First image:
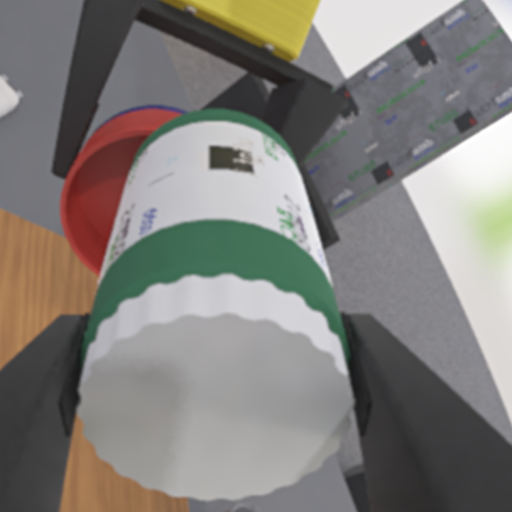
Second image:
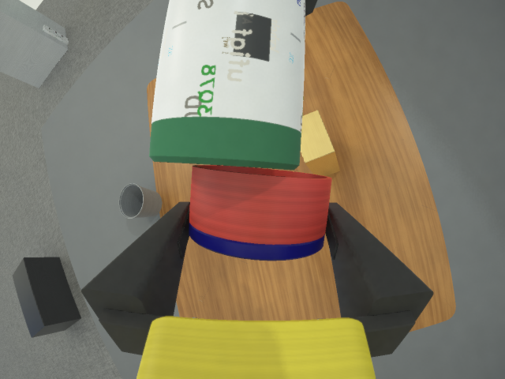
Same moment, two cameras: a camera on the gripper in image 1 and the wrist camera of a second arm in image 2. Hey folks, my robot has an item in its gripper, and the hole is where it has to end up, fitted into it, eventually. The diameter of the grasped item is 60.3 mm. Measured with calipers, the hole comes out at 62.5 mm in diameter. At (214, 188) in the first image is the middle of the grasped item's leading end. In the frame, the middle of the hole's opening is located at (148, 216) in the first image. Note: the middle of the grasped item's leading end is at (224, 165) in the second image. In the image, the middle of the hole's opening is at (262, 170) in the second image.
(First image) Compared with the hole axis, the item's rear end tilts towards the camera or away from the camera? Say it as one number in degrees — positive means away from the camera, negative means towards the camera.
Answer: 2.4
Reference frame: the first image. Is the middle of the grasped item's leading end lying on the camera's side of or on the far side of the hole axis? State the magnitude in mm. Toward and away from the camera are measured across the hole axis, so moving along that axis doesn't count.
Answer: 14.9 mm to the camera's side
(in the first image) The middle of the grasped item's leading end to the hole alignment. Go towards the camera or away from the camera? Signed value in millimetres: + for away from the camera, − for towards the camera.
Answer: 14.9
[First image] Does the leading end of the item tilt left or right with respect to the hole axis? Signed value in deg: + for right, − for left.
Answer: -0.4
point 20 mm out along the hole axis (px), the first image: (143, 242)
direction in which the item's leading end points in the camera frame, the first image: [0.01, -0.57, 0.82]
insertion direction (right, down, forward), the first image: [0.01, -0.53, 0.85]
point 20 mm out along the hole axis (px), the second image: (265, 129)
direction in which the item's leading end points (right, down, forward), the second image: [-0.07, 0.99, 0.08]
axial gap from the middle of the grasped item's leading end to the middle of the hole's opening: 1.8 mm
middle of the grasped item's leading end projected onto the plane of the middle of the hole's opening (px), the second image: (223, 170)
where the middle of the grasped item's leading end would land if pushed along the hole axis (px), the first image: (214, 186)
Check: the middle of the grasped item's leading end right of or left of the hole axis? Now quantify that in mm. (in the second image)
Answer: 16.9 mm left
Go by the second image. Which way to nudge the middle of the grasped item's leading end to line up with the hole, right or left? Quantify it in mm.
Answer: 16.9 mm right
